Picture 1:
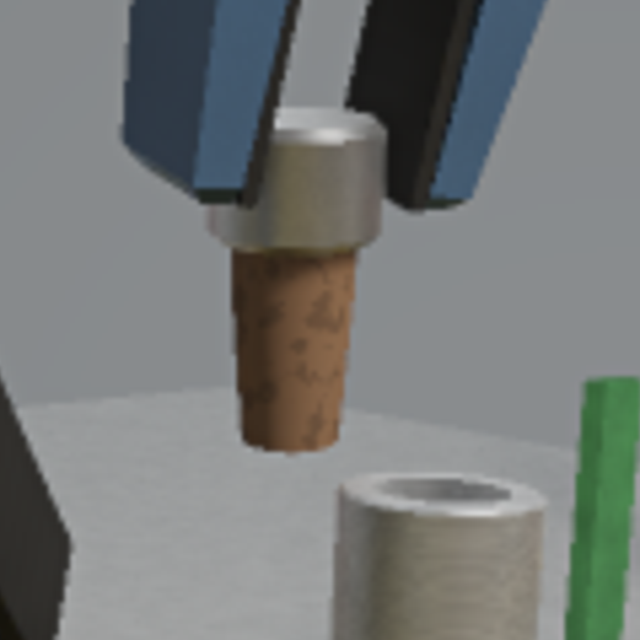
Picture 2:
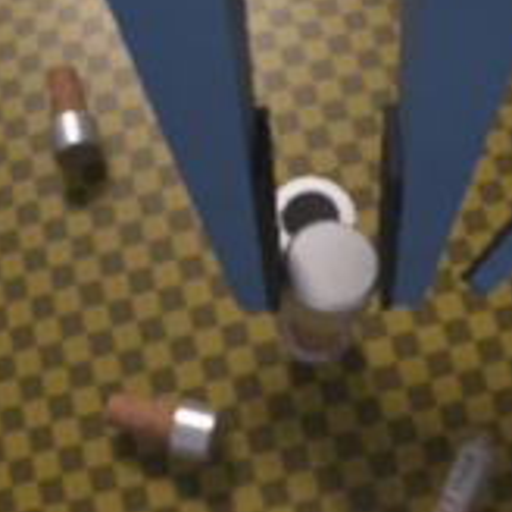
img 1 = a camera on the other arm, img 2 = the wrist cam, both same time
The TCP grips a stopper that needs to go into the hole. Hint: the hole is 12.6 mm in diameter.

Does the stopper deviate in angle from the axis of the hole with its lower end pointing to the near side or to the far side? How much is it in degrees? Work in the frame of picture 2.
6 degrees to the near side

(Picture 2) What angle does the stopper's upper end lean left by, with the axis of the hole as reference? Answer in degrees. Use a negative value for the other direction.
-7

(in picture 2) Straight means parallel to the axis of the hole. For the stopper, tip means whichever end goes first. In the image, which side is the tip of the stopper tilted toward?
Left

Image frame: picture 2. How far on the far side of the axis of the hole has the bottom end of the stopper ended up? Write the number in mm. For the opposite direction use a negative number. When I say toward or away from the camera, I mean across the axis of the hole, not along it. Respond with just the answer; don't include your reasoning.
-24.9

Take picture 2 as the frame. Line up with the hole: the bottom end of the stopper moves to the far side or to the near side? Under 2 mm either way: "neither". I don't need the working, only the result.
Far side

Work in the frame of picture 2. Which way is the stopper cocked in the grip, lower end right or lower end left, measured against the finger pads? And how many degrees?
7 degrees left
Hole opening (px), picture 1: [442, 490]
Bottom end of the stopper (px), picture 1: [289, 437]
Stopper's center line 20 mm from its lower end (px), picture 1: [293, 242]
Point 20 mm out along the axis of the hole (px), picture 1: [457, 270]
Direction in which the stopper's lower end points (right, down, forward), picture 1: [-0.07, 0.91, 0.40]
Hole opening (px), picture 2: [310, 217]
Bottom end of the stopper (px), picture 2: [314, 331]
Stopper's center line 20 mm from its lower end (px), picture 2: [325, 291]
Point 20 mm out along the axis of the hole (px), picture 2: [308, 178]
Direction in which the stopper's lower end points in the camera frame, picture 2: [-0.09, 0.39, 0.91]
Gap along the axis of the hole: 0.9 mm
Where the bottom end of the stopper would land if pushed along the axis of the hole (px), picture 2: [314, 332]
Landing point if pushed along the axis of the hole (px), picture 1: [289, 446]

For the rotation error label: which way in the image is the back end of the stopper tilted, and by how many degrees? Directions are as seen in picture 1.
Left, 2°

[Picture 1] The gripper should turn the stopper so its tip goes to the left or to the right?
So the tip goes to the left.
